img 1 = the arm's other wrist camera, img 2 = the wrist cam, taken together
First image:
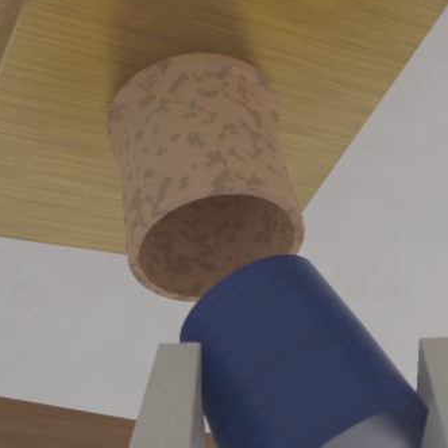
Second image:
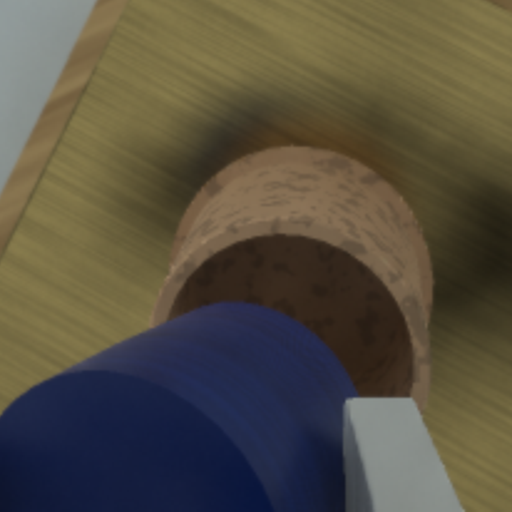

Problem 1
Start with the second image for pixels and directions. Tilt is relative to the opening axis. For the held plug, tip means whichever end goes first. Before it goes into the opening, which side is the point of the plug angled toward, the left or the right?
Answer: It's angled toward the right.

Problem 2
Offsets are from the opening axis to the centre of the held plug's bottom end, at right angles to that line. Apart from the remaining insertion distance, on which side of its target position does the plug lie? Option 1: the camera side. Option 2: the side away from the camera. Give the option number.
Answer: 2

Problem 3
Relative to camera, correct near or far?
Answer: Near

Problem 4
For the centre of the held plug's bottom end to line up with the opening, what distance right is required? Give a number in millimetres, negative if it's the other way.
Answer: 3

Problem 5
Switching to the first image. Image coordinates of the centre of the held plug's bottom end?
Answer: [250, 310]

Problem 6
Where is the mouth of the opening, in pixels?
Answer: [218, 248]

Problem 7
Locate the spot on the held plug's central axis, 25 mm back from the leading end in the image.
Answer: [315, 423]

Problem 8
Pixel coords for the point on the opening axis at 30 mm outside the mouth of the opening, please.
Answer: [243, 379]

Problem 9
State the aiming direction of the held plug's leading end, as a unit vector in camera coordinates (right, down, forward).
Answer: [-0.47, -0.56, 0.69]

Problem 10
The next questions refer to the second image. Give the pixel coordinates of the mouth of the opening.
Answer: [286, 358]

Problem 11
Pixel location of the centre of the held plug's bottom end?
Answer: [247, 425]

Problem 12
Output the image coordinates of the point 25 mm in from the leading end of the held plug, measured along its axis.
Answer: [163, 508]

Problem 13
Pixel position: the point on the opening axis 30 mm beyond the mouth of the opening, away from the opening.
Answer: [272, 449]

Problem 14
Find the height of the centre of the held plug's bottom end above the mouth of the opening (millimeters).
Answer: 18 mm

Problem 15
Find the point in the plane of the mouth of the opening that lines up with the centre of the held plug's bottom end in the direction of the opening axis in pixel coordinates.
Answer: [258, 374]

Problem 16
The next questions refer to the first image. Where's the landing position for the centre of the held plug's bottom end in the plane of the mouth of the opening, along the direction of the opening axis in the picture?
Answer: [235, 238]

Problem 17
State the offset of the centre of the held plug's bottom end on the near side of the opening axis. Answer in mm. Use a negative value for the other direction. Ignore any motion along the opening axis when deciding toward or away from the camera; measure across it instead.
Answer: 2

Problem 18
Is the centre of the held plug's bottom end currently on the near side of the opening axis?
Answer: yes
